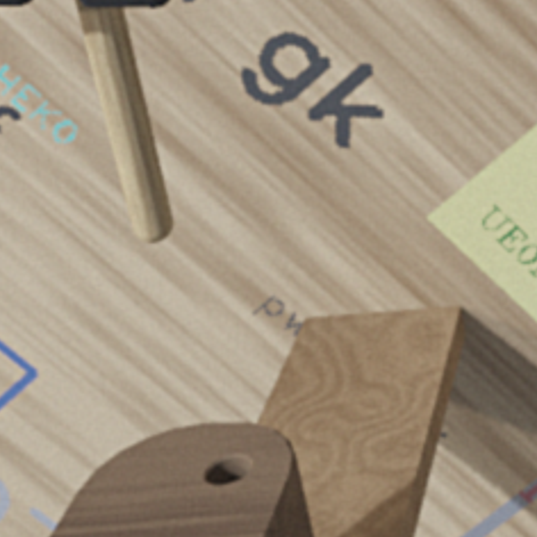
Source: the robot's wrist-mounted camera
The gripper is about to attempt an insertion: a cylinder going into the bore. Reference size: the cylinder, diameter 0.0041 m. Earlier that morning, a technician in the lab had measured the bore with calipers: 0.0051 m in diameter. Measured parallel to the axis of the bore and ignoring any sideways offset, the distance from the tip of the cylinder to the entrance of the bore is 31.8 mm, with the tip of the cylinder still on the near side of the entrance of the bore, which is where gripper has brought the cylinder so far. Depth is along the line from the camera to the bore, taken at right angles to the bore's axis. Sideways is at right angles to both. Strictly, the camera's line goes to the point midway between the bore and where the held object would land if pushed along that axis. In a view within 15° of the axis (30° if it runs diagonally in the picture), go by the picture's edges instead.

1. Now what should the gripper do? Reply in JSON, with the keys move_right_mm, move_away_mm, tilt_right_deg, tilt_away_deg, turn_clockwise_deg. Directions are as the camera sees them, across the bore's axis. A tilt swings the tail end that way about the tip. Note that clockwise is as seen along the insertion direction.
{"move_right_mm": 1.5, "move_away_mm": 1.4, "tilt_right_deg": 0, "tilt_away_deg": 12, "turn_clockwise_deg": 0}
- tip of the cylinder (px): (156, 238)
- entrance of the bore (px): (228, 469)
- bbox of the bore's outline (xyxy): [205, 455, 250, 484]
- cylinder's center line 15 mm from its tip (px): (128, 123)
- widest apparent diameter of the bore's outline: 47 px
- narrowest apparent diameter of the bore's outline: 25 px
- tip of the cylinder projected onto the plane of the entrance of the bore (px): (217, 480)
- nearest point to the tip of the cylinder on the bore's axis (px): (169, 229)
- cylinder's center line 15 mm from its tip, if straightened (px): (125, 111)
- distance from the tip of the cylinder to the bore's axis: 2.0 mm
